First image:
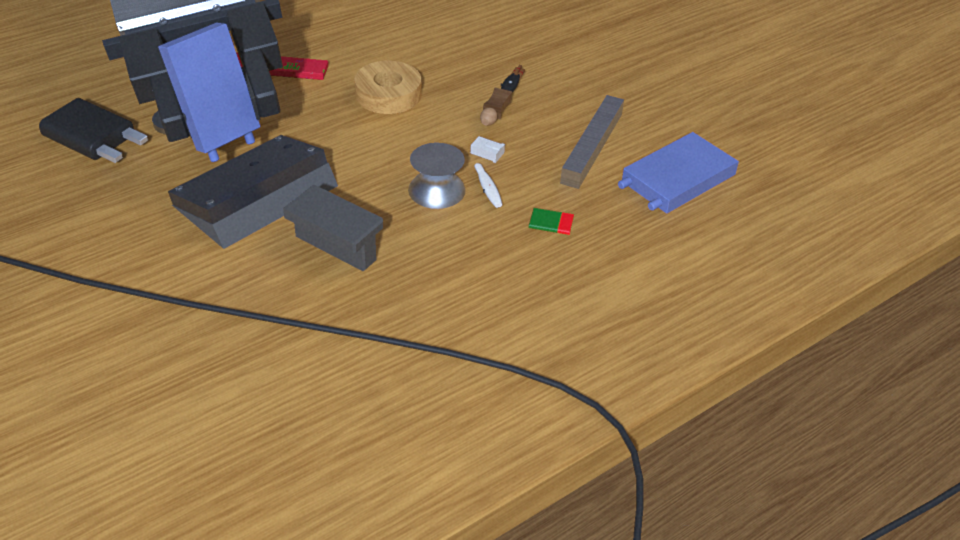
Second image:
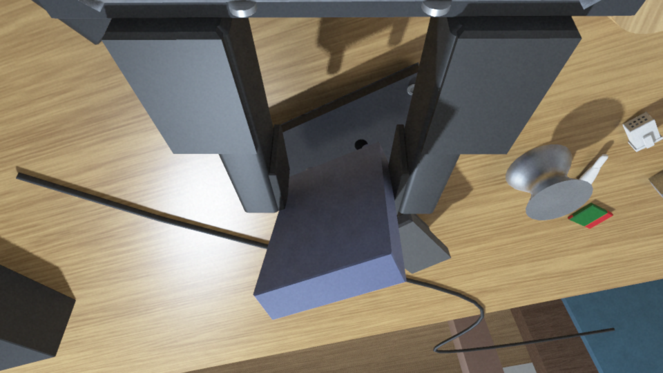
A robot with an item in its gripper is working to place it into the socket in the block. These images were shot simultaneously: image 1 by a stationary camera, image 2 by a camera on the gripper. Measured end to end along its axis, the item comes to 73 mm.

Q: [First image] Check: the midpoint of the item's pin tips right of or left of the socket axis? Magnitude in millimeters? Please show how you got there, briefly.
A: Leading end at (233, 151), socket at (271, 154)
Gap along the axis ≈ 11.8 mm
Pushed straight in, it lands at (239, 168)
Its miss has a component of 34.8 px left
Scale that way ≈ 1.65 px/mm
Offset = 34.8 / 1.65 = 21.1 mm
So: Left, 21.1 mm
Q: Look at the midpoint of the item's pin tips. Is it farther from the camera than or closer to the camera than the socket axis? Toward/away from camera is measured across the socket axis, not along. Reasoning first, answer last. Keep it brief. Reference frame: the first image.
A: The first image: leading end at (233, 151), socket at (271, 154)
The second image: leading end at (339, 160), socket at (388, 134)
Let g be the gap along the axis, d the offset away from the first image's camera, and s the offset to the right in the first image
s ≈ -21.1 mm
In the first image it looks 7.9 mm out along the axis: 0.92 g + 0.39 d + 0.01 s = 7.9
In the second image it looks 6.6 mm out along the axis: 0.45 g - 0.86 d + 0.24 s = 6.6
Solving: g = 11.9 mm, d = -7.3 mm
So: Closer
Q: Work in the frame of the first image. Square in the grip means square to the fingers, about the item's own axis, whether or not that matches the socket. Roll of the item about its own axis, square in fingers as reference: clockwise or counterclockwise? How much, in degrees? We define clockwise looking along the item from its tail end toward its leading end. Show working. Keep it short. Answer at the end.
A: Across its leading end, its midline runs from (211, 162) to (254, 141)
Square in the fingers, that would run from (208, 159) to (258, 143)
So it's rolled about 25° counterclockwise
So: Counterclockwise, 25°
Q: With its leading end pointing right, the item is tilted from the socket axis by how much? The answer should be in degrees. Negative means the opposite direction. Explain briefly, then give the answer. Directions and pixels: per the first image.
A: Leading end at (233, 151)
50 mm back along its center line: (206, 73)
If it were straight, that would be at (208, 74)
The difference has a component of 2.2 px left
At about 1.75 px/mm, that's 2.2 / 1.75 = 1.3 mm
Its tail end leans asin(1.3 / 50) = 1° that way, so its leading end points right
So: 1
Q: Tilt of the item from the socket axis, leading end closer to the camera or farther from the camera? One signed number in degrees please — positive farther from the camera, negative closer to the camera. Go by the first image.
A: -3
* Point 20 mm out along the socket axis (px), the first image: (262, 125)
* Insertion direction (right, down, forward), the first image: [0.17, 0.84, 0.52]
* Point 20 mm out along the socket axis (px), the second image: (393, 156)
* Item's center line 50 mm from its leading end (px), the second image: (332, 233)
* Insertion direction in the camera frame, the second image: [0.03, -0.56, 0.83]
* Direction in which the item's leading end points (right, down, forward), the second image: [0.06, -0.51, 0.86]
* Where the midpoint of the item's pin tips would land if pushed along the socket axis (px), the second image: (339, 147)
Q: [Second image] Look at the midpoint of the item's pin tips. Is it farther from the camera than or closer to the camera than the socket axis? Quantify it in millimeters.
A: Farther, 4.6 mm
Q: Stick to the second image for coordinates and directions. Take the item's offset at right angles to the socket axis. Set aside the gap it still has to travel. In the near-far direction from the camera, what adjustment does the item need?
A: Move it nearer the camera.
